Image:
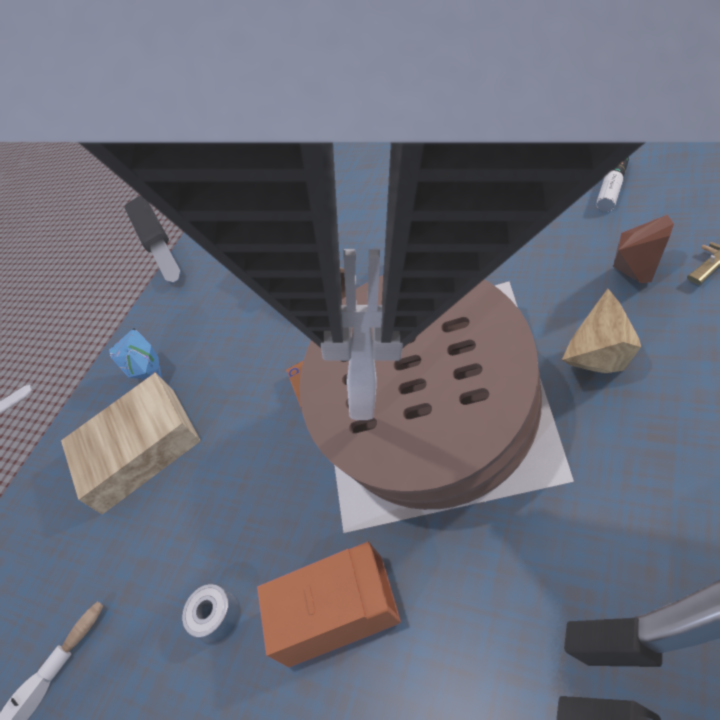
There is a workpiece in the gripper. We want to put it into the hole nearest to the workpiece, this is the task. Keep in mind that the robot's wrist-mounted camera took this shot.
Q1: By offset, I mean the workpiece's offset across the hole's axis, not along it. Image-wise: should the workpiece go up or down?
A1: Down
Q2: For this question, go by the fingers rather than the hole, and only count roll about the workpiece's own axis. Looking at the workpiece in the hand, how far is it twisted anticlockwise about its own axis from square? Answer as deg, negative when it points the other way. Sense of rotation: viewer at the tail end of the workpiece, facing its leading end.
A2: 0
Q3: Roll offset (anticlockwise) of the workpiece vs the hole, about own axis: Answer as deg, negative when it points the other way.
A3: -10
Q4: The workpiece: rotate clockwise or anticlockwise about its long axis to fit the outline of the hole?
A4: anticlockwise
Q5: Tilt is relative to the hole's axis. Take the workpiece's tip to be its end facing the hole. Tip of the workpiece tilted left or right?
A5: Left
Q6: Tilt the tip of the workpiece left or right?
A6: Right
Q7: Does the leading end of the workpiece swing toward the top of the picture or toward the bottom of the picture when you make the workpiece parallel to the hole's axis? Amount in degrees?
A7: down, 5°
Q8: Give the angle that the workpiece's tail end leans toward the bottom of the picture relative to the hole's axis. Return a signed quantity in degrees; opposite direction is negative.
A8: +5
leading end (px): (361, 417)
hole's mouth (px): (363, 425)
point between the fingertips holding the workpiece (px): (361, 348)
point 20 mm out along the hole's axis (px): (348, 410)
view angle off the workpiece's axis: 15°
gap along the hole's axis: 3 mm
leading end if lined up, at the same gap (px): (360, 422)
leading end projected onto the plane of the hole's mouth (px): (364, 420)
